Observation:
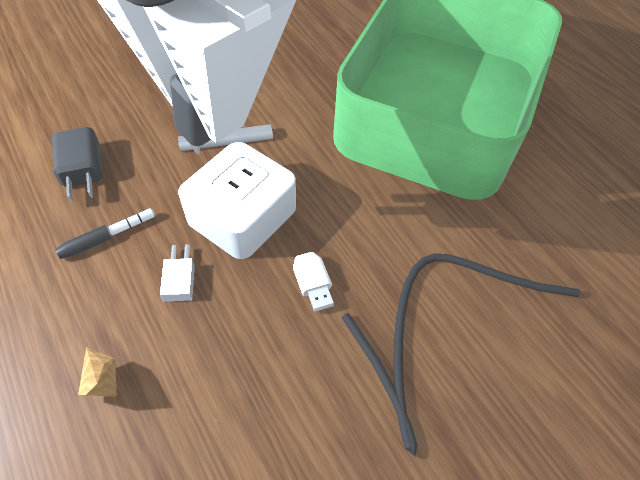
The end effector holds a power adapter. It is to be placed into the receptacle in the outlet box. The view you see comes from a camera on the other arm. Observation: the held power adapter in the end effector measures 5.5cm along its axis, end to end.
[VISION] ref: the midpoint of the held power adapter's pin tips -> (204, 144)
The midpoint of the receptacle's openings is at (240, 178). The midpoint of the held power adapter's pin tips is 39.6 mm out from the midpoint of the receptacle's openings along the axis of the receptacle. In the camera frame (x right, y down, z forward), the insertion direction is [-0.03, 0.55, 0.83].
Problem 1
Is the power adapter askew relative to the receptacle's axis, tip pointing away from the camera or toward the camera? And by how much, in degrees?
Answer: Away, 11 deg
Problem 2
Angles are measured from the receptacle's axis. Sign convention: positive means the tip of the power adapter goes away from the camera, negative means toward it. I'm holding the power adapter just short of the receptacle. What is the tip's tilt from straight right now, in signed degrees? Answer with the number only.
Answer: 11
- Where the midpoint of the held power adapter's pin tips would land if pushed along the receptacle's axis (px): (214, 190)
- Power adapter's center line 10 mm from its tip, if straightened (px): (202, 131)
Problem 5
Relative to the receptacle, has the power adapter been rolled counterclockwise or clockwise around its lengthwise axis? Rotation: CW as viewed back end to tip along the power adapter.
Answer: Clockwise
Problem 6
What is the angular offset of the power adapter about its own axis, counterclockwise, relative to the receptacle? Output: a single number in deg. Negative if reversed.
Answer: -9
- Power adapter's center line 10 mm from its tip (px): (204, 134)
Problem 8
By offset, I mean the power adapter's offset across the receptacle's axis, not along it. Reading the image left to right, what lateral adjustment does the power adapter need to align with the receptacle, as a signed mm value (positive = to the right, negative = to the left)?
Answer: +16.8 mm
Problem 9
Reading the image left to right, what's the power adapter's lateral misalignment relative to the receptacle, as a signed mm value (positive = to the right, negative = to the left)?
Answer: -16.8 mm
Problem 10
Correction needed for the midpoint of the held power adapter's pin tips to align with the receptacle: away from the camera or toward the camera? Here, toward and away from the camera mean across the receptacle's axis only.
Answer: Away
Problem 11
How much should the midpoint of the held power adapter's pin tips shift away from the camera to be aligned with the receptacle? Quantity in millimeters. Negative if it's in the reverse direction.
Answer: 6.0
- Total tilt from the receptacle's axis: 13 deg
